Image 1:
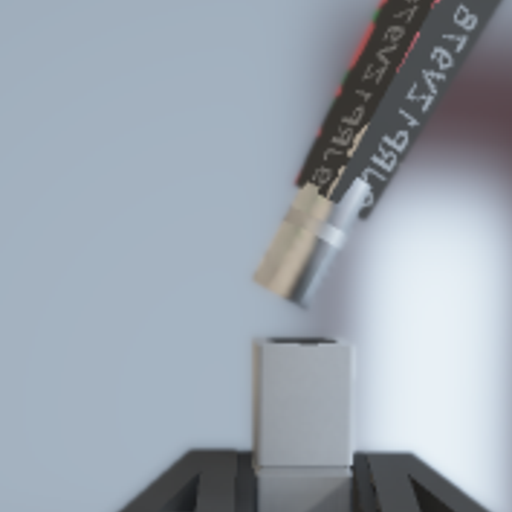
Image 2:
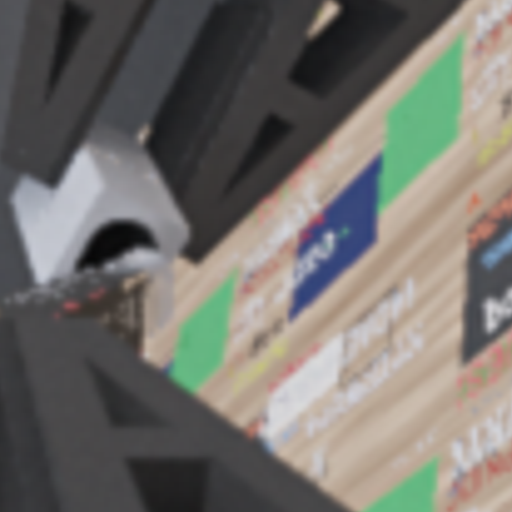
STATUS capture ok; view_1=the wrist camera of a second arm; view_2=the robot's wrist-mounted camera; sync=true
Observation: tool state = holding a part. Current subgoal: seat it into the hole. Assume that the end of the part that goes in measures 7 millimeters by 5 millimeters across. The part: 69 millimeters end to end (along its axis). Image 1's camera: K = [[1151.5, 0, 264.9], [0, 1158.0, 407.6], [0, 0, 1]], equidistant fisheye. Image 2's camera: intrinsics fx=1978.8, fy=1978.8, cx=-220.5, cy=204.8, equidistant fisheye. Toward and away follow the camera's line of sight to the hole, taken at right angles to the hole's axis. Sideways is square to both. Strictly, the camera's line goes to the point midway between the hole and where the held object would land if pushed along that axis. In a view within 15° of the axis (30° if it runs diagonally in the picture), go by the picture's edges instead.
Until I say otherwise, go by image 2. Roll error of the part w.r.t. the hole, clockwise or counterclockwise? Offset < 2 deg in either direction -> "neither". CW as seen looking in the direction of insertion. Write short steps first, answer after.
Across its leading end, its midline runs from (146, 332) to (146, 249)
Matched to the hole, that would run from (125, 325) to (167, 256)
So it's rolled about 31° counterclockwise
Final answer: Counterclockwise

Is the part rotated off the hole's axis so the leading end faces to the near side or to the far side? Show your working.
Leading end at (146, 291)
10 mm back along its center line: (114, 311)
If it were straight, that would be at (167, 340)
The difference has a component of 41.3 px to the near side
At about 11.48 px/mm, that's 41.3 / 11.48 = 3.6 mm
Its rear end leans asin(3.6 / 10) = 21° that way, so its leading end points to the far side
Final answer: Far side

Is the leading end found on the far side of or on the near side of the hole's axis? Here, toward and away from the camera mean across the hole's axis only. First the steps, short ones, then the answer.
Image 2: leading end at (146, 291), hole at (115, 263)
Image 1: leading end at (278, 296), hole at (301, 340)
Let g be the gap along the axis, d the offset away from image 2's camera, and s the offset to the right in image 2
s ≈ 1.5 mm
In image 2 it looks 3.1 mm out along the axis: 0.4 g + 0.91 d - 0.01 s = 3.1
In image 1 it looks 4.1 mm out along the axis: 1.0 g + 0.04 d - 0.06 s = 4.1
Solving: g = 4.1 mm, d = 1.6 mm
Final answer: Far side

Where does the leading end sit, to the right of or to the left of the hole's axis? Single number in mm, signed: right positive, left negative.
+1.5

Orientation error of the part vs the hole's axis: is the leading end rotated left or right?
Right
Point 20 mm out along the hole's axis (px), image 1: (304, 125)
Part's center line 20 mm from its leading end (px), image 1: (380, 108)
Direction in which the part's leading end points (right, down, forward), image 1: [-0.48, 0.88, 0.09]
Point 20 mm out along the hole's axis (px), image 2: (155, 362)
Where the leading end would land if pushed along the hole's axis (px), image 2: (138, 272)
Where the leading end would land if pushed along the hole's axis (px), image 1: (278, 340)
